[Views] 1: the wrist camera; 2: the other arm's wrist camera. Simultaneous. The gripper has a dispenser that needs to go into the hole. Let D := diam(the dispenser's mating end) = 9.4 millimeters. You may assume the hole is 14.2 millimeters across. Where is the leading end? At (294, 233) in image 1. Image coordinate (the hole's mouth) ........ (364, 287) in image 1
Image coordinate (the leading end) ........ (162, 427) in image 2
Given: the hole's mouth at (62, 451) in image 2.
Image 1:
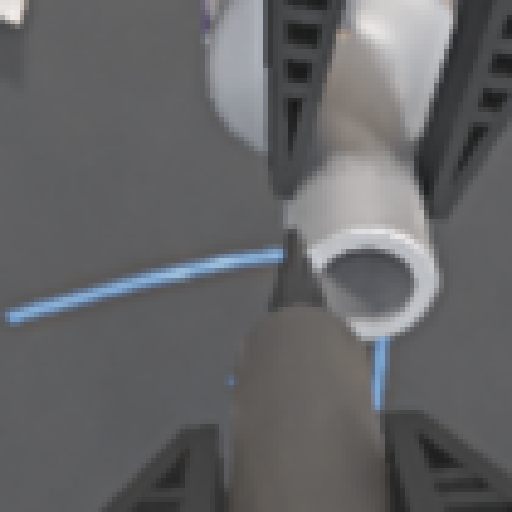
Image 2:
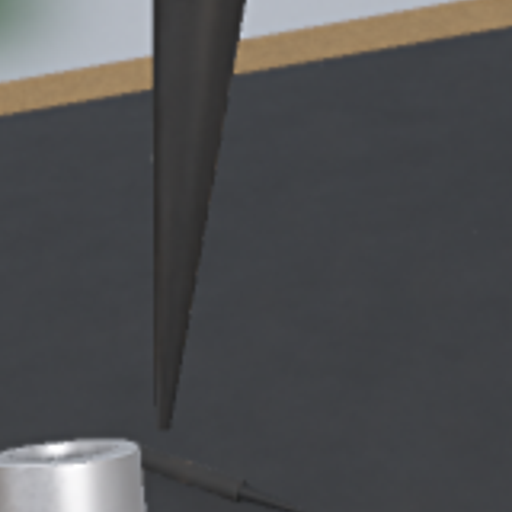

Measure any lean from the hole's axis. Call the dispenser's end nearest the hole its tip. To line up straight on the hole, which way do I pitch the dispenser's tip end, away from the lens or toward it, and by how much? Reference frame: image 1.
Toward the lens, 22°
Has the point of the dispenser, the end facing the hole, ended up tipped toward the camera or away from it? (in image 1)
Away from it
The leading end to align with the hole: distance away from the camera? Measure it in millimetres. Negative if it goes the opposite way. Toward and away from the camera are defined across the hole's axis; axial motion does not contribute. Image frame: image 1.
13
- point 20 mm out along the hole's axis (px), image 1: (378, 387)
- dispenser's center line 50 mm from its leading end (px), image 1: (302, 368)
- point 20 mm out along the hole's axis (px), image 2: (47, 296)
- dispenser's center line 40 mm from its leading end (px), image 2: (192, 78)
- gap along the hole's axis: 3 mm
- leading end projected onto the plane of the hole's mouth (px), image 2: (164, 452)
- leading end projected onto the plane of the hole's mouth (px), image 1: (293, 219)
